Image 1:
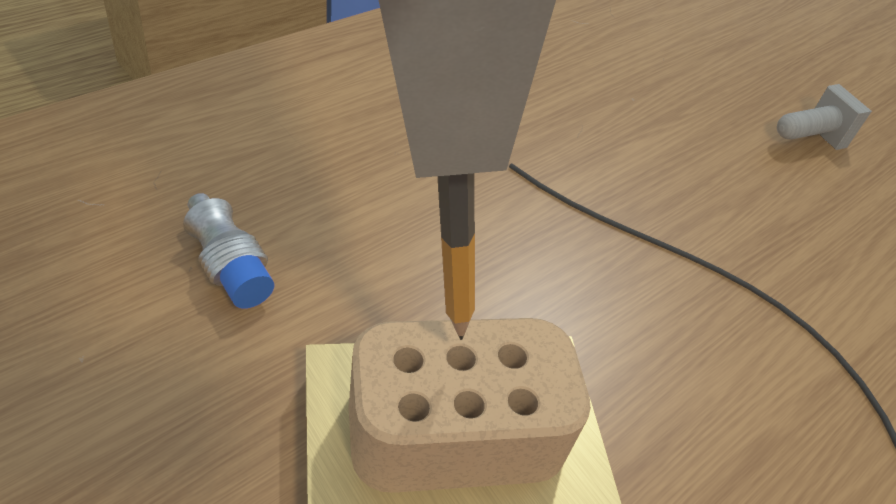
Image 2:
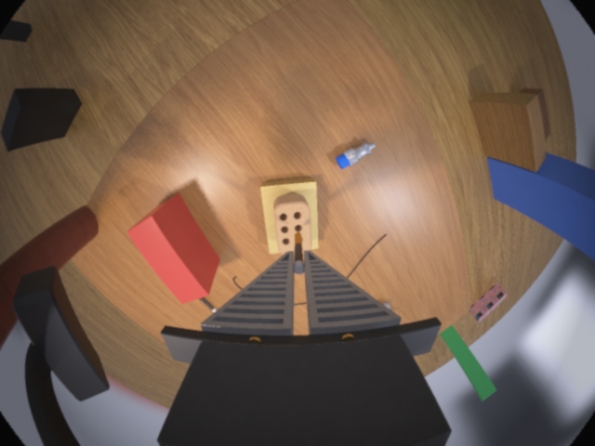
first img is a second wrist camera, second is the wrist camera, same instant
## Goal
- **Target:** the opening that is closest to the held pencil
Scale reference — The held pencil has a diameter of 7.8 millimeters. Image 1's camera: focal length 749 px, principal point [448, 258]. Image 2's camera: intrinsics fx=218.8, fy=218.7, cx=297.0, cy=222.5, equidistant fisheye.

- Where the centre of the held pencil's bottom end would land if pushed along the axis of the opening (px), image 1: [455, 361]
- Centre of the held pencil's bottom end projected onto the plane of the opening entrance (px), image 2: [296, 226]
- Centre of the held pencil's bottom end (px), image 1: [461, 339]
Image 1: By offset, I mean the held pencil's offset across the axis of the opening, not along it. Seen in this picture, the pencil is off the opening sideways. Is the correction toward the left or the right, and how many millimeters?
Toward the right, 1.3 mm
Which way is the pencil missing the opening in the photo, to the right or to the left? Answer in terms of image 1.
It's missing it to the left.
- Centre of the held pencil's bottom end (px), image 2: [298, 231]
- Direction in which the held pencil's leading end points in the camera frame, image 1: [0.03, 0.58, 0.81]
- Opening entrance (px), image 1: [461, 357]
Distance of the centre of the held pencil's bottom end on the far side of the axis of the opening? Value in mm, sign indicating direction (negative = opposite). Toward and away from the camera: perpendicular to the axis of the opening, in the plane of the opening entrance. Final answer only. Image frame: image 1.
-2.2
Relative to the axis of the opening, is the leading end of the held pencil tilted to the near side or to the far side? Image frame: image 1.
Far side
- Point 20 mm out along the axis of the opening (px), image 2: [300, 236]
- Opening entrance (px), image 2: [298, 228]
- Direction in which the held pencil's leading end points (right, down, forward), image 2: [-0.01, -0.25, 0.97]
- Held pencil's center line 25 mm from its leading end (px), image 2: [298, 238]
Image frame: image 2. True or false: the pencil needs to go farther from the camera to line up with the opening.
True
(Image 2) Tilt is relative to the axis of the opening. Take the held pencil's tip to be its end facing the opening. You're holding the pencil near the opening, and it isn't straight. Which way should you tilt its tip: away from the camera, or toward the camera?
toward
